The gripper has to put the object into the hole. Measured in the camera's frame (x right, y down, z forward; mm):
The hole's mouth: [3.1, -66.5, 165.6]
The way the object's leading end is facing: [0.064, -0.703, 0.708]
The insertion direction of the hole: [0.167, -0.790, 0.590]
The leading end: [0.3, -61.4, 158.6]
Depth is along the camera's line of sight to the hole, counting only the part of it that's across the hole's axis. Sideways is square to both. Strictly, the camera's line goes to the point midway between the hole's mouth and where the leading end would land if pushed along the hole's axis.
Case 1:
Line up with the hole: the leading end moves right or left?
right

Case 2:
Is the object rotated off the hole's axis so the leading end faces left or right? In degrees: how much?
left, 3.6 deg

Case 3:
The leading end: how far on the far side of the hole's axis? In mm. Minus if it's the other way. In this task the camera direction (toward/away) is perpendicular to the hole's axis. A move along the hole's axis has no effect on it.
-2.2

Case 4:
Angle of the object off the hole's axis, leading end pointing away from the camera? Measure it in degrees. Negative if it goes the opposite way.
9.7
